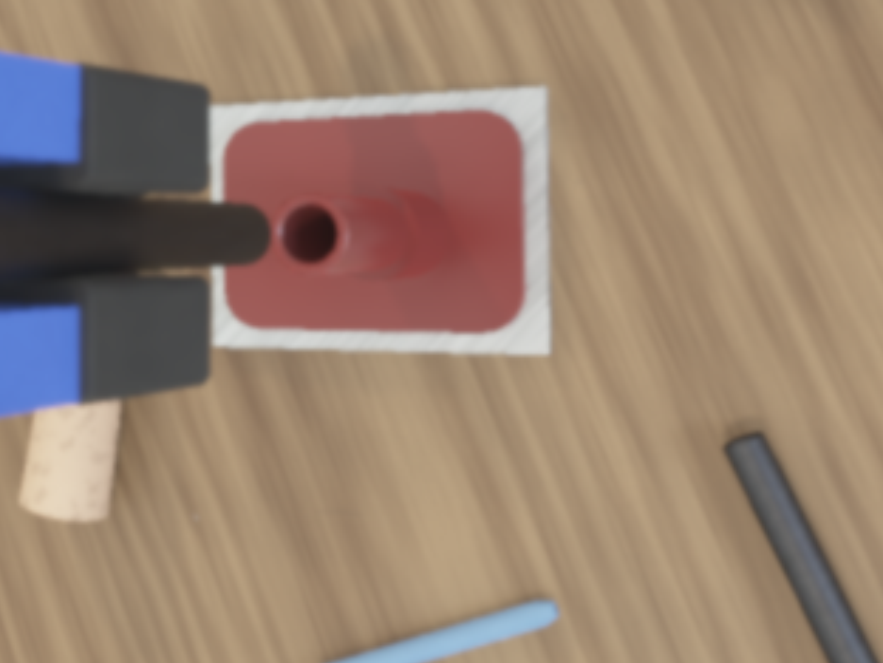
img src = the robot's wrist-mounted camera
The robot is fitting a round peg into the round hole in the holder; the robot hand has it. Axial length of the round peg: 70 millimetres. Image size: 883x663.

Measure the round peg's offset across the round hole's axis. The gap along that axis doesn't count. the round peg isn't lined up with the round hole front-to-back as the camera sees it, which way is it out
forward, toward the camera
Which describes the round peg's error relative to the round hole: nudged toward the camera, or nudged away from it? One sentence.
It's nudged toward the camera.
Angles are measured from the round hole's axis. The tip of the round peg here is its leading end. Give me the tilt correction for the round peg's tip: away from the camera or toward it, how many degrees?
Toward the camera, 2°
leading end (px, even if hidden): [243, 234]
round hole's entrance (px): [308, 234]
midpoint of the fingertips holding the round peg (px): [107, 234]
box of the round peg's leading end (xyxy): [218, 207, 268, 260]
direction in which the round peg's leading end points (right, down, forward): [0.41, 0.01, 0.91]
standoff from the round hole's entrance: 50.6 mm
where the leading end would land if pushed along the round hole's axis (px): [366, 234]
